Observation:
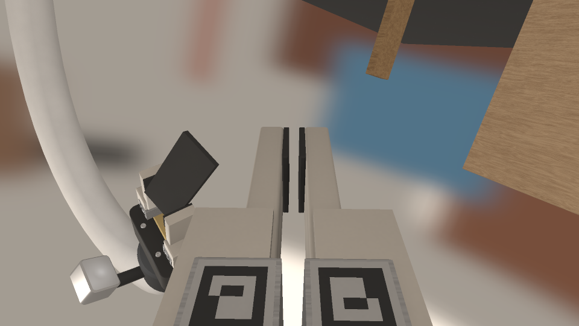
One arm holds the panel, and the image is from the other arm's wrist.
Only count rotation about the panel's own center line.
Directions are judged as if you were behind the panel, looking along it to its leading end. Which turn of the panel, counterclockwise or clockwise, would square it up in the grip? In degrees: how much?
counterclockwise, 15 degrees
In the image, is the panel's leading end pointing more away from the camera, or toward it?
toward
